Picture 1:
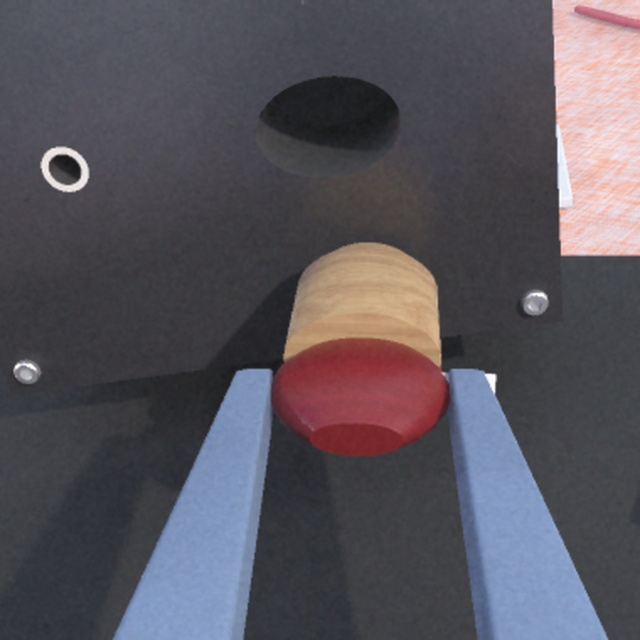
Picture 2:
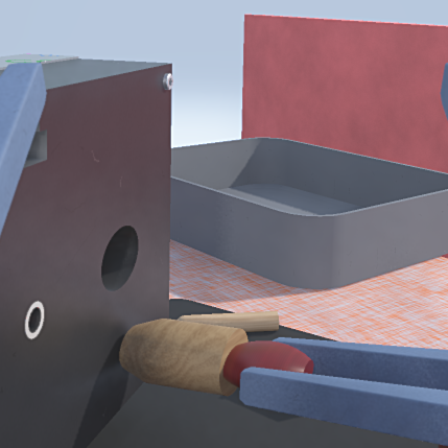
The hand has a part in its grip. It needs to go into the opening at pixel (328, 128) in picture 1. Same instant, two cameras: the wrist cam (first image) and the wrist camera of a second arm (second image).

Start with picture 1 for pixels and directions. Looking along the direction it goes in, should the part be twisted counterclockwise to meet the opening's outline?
Yes.

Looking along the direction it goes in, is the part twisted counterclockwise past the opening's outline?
No.

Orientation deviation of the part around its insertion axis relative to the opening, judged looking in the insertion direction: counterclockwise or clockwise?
clockwise

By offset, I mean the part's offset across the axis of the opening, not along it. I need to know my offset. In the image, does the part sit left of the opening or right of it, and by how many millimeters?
Right of it, 7.8 mm

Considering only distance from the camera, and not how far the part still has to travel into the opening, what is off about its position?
It is too far from the camera

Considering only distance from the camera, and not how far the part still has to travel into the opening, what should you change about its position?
Move it closer to the camera

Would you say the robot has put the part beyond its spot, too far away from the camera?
Yes

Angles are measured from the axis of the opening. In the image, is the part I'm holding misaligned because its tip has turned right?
Yes
